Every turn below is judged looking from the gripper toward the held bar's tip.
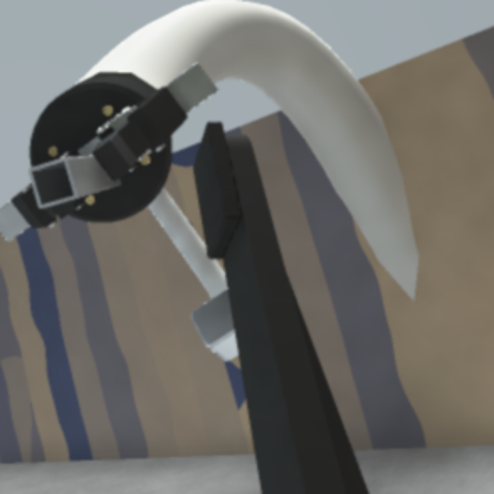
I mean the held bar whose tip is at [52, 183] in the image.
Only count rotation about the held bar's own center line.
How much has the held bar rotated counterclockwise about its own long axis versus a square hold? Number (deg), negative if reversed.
19
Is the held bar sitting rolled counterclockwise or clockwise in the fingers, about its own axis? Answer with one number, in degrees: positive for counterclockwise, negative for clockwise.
19
